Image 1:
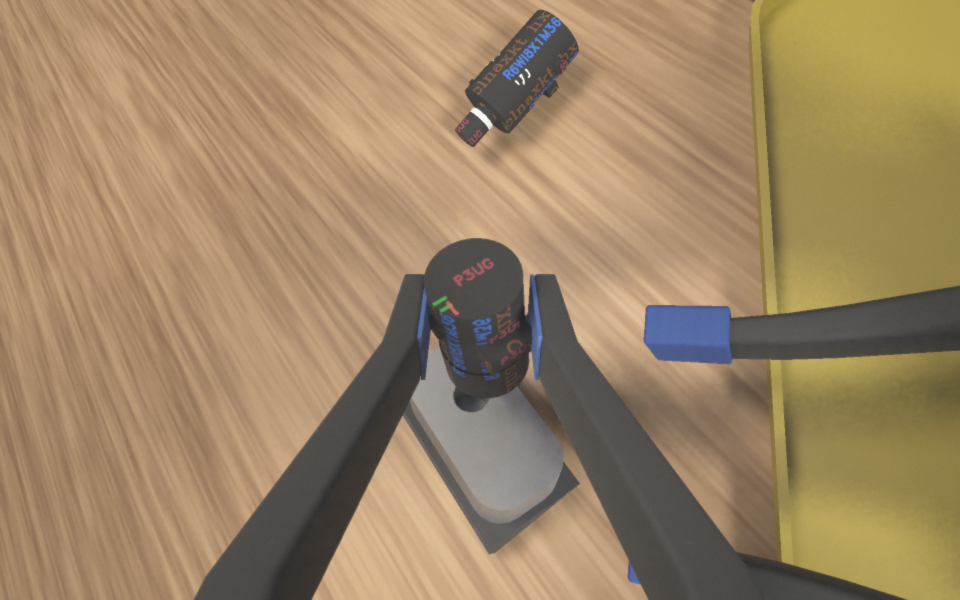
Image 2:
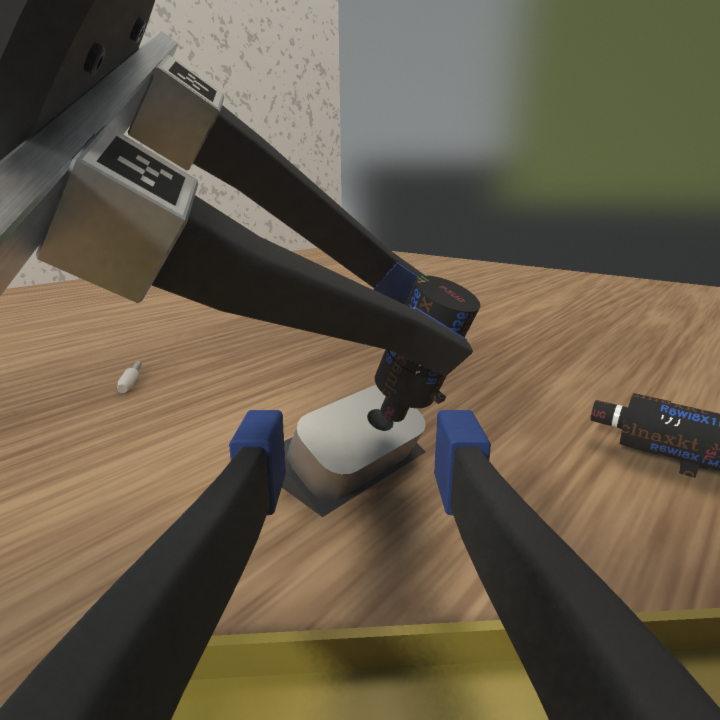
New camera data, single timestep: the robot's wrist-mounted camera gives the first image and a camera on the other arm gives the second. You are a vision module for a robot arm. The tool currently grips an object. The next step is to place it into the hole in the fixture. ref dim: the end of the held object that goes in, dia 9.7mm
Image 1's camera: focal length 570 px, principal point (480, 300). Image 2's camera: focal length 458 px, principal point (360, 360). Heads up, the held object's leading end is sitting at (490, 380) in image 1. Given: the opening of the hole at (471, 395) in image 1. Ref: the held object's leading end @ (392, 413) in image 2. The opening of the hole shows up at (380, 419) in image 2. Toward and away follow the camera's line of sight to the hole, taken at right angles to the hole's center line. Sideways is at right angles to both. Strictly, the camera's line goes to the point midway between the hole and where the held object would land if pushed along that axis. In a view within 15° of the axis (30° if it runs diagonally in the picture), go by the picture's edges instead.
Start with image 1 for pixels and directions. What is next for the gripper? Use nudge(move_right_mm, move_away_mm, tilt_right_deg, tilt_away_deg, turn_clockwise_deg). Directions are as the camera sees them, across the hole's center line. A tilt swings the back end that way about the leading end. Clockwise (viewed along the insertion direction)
nudge(-5.9, 0.1, 5, 0, 0)
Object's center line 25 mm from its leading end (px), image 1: (483, 338)
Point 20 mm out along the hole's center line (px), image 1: (470, 365)
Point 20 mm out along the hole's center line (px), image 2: (398, 384)
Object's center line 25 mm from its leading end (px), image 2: (416, 360)
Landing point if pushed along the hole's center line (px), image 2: (382, 431)
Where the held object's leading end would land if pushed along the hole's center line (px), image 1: (490, 395)

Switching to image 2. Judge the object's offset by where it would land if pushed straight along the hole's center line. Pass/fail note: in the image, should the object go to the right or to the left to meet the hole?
To the left

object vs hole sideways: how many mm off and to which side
2.9 mm, right

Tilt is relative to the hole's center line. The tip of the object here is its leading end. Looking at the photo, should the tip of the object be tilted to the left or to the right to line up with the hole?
To the left.

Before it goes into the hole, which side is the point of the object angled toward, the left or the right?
It's angled toward the right.
